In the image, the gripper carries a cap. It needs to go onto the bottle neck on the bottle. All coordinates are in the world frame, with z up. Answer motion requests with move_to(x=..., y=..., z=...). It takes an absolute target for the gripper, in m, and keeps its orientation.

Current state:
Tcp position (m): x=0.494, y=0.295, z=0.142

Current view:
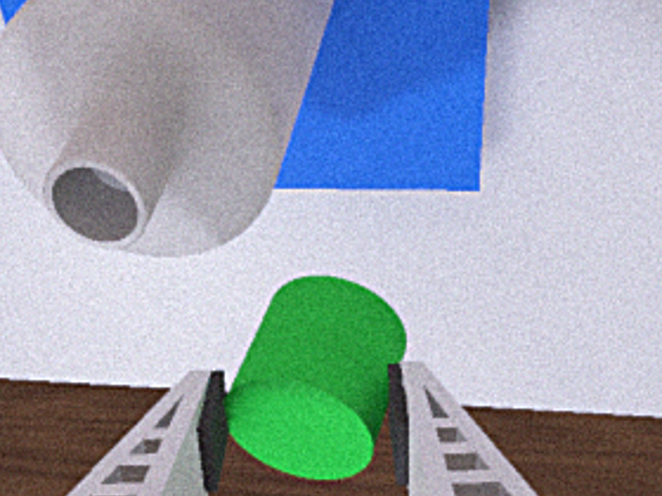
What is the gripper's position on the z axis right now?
0.142 m
